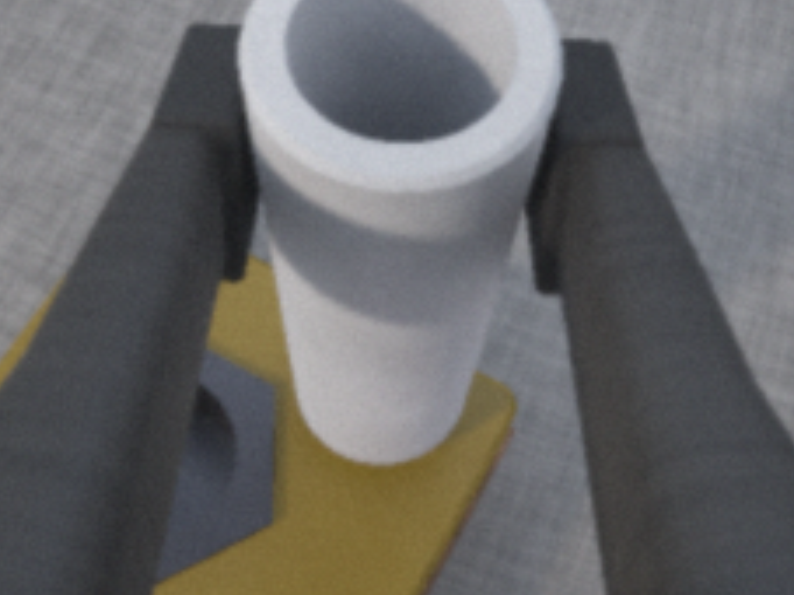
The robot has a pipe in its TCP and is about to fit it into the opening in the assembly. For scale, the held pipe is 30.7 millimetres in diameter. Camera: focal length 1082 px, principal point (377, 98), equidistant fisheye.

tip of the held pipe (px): (381, 381)
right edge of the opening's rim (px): (236, 438)
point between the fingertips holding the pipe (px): (396, 108)
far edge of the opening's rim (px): (141, 369)
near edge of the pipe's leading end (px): (397, 462)
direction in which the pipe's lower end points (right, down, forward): [-0.02, 0.54, 0.84]
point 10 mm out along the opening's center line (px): (141, 433)
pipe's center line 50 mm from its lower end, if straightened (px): (398, 257)
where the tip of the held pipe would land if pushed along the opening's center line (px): (380, 389)
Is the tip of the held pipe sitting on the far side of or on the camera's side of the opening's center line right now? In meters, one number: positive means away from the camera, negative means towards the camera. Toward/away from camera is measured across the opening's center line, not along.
0.0052
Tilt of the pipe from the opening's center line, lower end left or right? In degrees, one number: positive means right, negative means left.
2
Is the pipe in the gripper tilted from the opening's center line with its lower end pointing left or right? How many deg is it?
right, 2 degrees
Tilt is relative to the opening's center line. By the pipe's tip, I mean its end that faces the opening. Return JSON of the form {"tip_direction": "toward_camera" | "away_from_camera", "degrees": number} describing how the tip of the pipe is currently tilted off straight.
{"tip_direction": "away_from_camera", "degrees": 3}
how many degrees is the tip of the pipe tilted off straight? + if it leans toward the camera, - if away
-3°
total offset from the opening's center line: 0.0436 m
